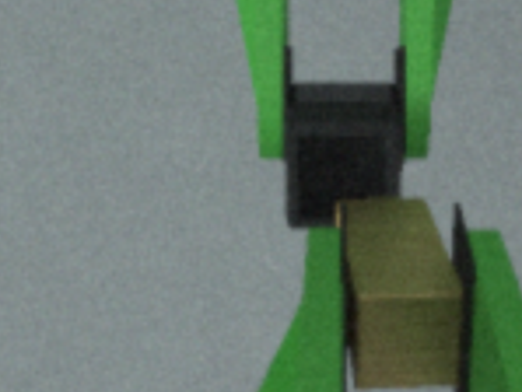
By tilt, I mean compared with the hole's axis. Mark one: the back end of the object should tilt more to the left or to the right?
left
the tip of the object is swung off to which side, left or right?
left
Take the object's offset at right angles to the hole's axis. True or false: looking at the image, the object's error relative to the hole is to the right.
True
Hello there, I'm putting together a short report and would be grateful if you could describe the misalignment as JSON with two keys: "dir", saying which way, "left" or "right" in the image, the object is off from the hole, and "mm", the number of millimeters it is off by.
{"dir": "right", "mm": 5}
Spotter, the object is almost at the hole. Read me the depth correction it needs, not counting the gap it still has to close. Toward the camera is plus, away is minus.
+7 mm
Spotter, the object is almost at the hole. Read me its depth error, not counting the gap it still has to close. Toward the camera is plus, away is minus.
-7 mm
